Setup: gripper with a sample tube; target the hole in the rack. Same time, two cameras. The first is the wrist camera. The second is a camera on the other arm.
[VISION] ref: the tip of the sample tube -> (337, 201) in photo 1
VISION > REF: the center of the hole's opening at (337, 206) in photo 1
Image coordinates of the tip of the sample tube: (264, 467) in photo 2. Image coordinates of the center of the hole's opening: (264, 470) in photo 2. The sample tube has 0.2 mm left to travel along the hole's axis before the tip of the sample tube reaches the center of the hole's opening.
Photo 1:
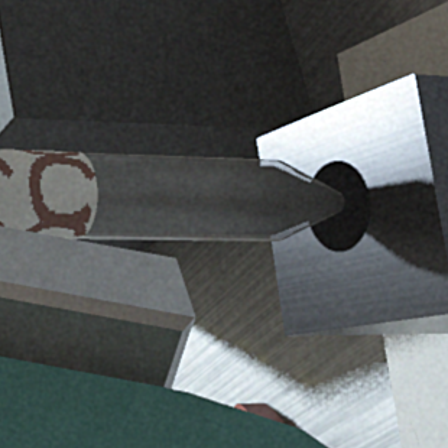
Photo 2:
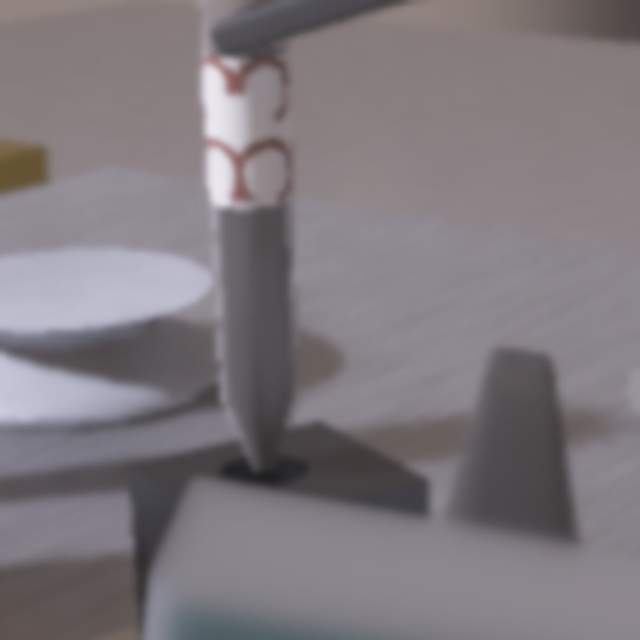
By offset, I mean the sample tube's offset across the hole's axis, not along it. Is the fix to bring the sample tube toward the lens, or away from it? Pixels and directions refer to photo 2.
Toward the lens, 0.7 mm.
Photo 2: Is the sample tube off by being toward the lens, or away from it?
Away from the lens, 0.7 mm.
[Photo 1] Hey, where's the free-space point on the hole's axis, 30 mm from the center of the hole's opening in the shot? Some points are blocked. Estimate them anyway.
(171, 202)
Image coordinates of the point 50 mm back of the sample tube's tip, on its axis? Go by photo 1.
(52, 194)
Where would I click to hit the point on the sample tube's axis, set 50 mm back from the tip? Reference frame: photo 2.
(251, 173)
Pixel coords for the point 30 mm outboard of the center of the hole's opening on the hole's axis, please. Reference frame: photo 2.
(256, 297)
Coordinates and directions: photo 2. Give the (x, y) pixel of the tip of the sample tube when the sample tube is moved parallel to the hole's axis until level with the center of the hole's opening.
(264, 468)
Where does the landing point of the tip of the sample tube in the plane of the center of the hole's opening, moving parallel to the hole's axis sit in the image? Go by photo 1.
(338, 202)
